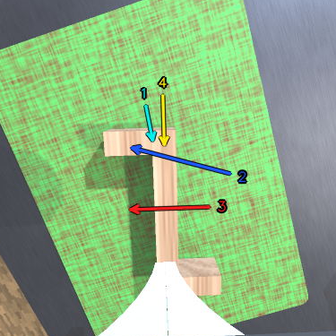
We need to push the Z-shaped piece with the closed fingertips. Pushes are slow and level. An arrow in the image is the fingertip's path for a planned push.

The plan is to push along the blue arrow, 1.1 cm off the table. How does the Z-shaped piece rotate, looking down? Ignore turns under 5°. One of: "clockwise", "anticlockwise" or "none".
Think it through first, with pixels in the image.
The push goes from [229, 173] to [132, 148].
In the image, it goes mostly left.
The center of mass is at [166, 212].
The push's line passes above the center of mass.
Pushing left, above the center of mass, turns it counterclockwise.
Answer: anticlockwise
